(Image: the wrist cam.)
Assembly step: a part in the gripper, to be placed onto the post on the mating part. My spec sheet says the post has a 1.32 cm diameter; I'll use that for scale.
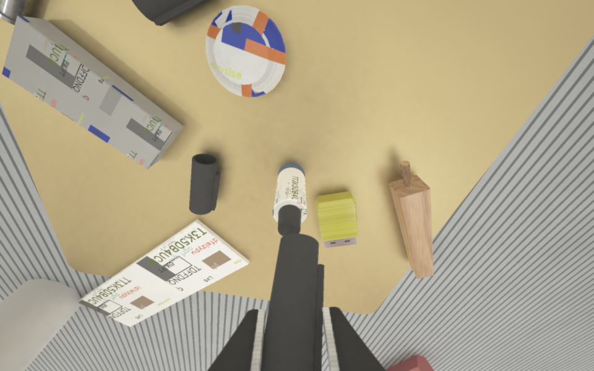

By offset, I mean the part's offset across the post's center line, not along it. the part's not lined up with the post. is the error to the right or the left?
to the right
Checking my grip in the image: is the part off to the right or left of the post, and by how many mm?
Right, 5 mm
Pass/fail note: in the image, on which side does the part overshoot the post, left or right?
Right
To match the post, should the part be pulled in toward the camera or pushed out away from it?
Pushed out
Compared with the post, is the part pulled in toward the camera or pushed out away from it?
Pulled in
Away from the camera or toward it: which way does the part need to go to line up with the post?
away
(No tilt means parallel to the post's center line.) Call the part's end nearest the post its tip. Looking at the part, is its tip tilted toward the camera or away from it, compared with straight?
toward
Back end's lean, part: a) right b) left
b
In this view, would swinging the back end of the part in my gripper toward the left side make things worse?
Yes
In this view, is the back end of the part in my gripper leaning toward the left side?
Yes
